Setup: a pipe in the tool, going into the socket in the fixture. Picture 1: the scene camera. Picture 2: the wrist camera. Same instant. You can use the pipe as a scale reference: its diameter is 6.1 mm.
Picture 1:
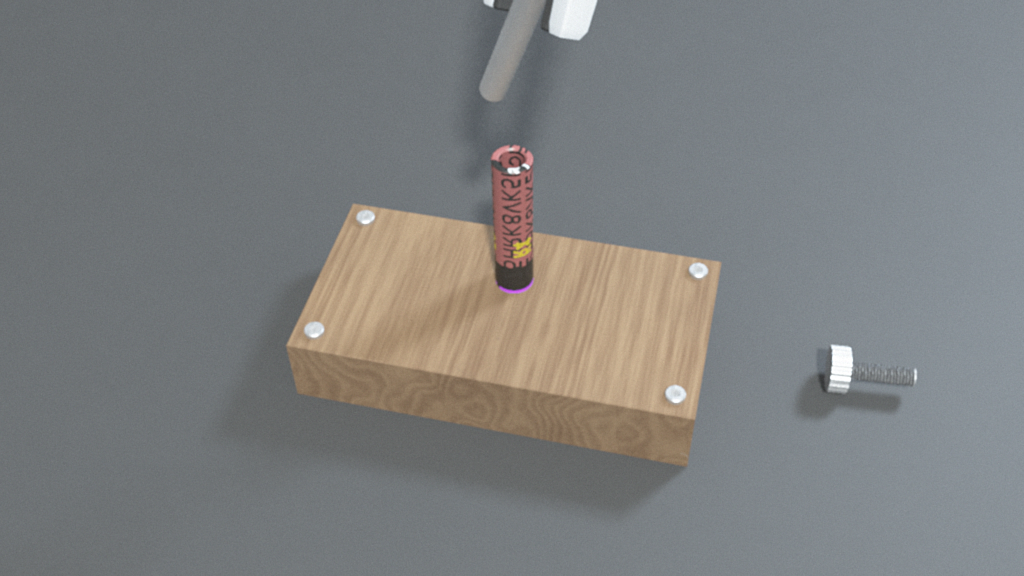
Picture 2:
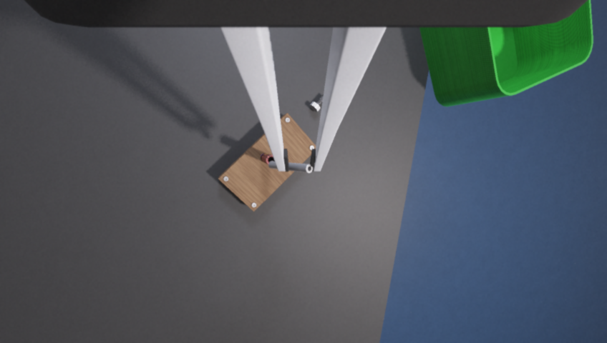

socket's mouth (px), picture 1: (511, 158)
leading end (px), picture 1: (492, 89)
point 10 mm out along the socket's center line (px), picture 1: (511, 125)
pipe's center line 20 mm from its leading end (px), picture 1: (513, 41)
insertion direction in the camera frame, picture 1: [0.01, 0.67, 0.74]
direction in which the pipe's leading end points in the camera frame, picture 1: [-0.22, 0.35, 0.91]
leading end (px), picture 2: (271, 164)
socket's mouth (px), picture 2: (271, 160)
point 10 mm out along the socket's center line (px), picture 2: (273, 160)
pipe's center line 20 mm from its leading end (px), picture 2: (286, 166)
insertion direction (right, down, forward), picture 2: [-0.27, -0.12, 0.95]
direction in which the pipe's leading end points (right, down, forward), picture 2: [-0.66, -0.09, 0.75]
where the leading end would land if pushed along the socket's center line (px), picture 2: (267, 163)
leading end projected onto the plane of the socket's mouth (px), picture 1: (495, 155)
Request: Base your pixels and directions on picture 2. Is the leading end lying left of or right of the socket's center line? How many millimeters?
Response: 3.1 mm left
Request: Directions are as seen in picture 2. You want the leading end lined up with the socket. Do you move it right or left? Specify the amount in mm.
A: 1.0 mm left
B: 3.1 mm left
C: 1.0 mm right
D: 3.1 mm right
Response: D
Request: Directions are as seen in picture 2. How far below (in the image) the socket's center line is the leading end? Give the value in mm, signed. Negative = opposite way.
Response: 2.7
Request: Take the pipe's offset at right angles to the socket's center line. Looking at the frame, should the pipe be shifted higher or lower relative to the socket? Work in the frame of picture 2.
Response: Higher
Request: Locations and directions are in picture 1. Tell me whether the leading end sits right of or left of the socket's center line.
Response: left
